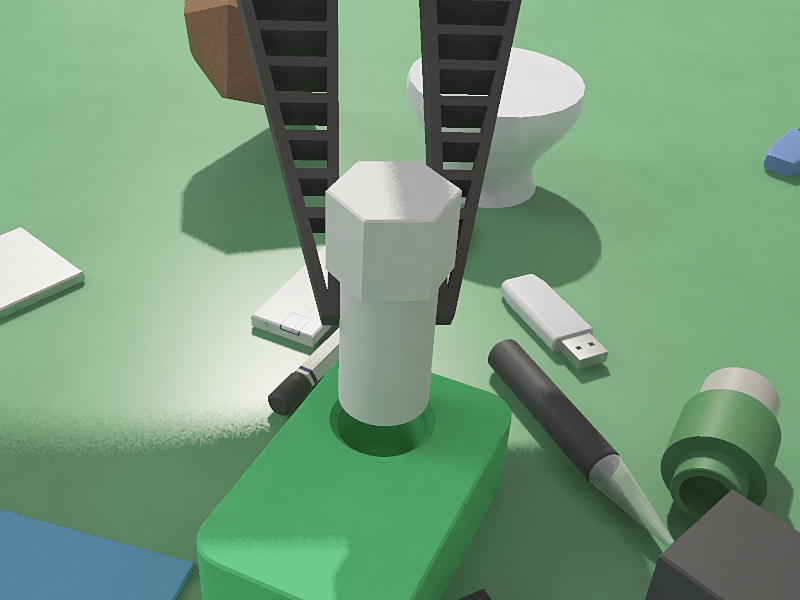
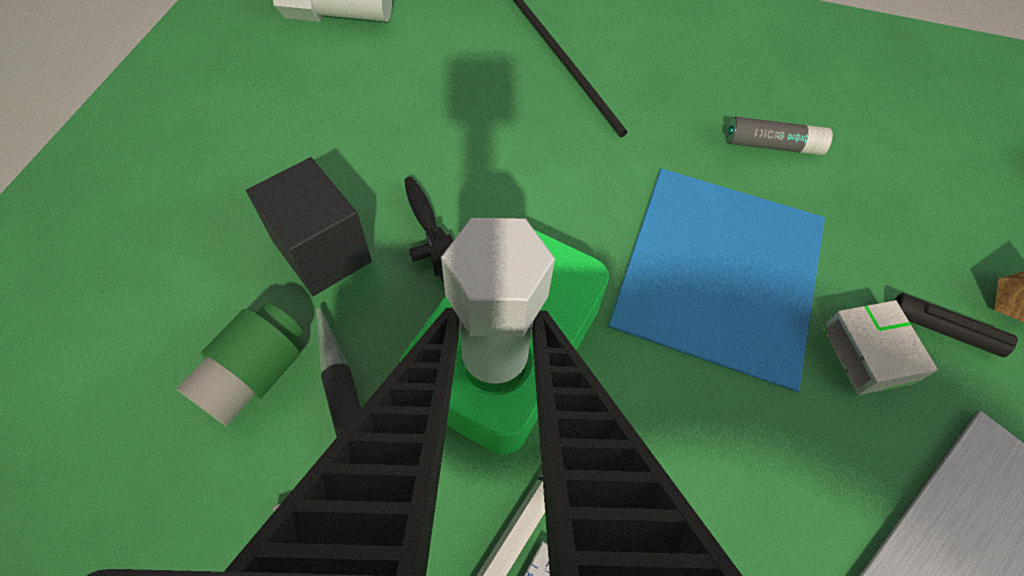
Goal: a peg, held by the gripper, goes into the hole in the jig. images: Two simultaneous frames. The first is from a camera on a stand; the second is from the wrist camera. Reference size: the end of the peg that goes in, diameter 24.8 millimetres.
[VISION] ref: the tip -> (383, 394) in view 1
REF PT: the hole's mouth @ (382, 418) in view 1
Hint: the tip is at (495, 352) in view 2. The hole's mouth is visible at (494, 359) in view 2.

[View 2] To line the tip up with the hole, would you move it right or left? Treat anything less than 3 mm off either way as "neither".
neither

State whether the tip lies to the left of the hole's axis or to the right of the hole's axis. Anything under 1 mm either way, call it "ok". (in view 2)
ok

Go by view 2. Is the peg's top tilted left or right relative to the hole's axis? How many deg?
0°

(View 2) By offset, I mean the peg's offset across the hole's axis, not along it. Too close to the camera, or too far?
Too close.

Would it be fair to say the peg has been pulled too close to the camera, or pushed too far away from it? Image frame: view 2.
pulled

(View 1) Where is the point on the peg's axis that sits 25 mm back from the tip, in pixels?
(387, 322)

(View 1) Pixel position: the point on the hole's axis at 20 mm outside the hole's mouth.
(385, 363)

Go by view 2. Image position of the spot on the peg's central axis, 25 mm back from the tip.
(496, 321)

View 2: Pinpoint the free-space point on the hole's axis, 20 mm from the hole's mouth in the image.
(495, 336)

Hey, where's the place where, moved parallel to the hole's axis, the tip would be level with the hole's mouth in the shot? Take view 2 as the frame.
(494, 361)

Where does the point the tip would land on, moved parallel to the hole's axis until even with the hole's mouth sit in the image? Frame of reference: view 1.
(382, 416)
